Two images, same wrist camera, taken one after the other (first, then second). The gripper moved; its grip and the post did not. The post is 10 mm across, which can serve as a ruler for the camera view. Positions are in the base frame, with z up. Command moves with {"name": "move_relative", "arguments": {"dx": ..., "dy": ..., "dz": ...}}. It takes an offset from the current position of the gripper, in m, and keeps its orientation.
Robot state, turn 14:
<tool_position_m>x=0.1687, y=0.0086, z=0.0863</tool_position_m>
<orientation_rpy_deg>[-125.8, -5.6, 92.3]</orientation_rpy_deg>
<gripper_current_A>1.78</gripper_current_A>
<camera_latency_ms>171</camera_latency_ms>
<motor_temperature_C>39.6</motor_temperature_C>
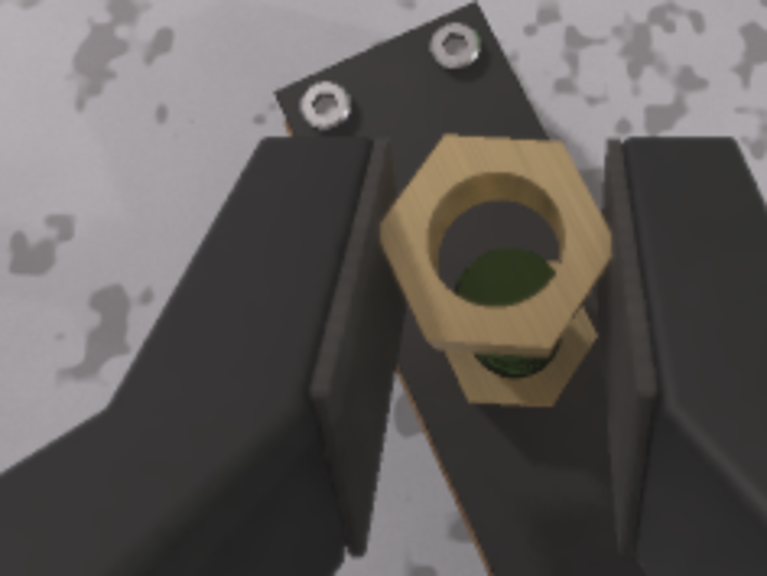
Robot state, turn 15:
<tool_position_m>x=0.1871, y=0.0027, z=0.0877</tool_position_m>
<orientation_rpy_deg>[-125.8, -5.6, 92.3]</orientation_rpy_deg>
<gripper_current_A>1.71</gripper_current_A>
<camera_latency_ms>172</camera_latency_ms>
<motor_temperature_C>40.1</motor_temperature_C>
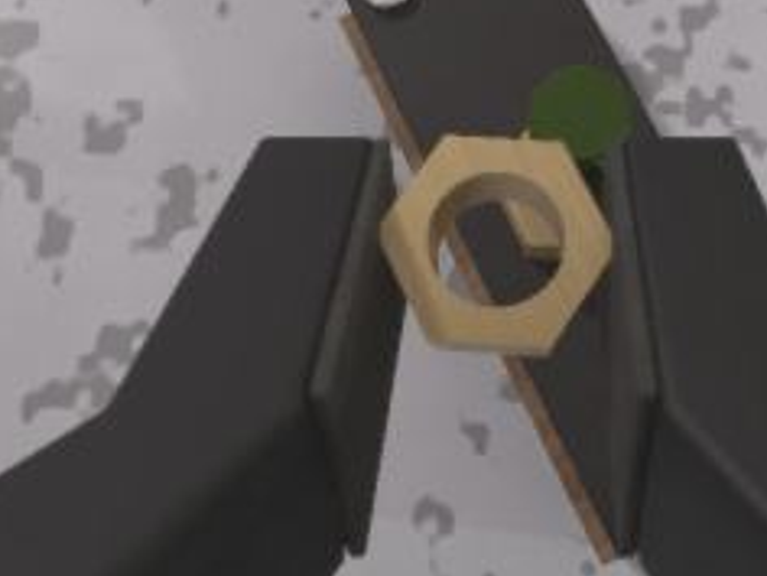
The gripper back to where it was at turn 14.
{"name": "move_relative", "arguments": {"dx": -0.0184, "dy": 0.0059, "dz": -0.0014}}

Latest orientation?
[-125.8, -5.6, 92.3]

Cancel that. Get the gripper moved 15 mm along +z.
{"name": "move_relative", "arguments": {"dx": 0.0000, "dy": 0.0000, "dz": 0.0150}}
